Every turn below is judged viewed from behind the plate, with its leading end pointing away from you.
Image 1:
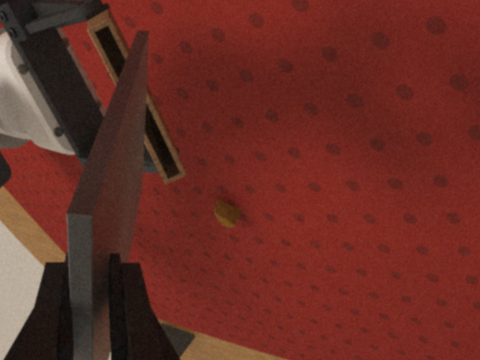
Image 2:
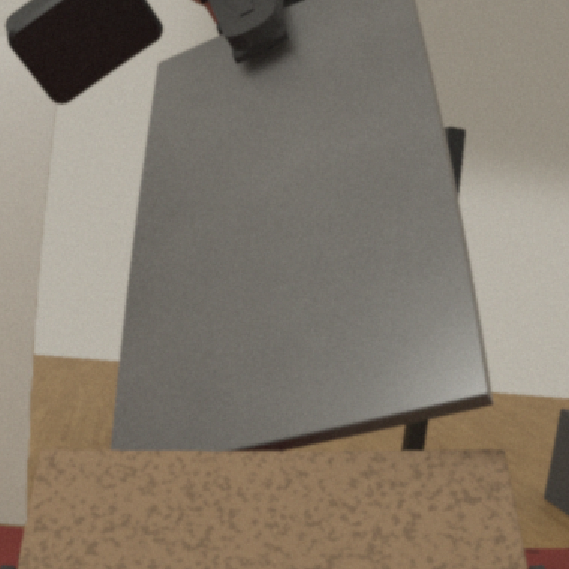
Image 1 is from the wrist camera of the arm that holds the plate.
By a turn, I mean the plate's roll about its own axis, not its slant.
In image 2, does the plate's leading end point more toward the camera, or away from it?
Toward

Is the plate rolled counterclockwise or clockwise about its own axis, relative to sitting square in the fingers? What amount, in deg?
0.4° counterclockwise
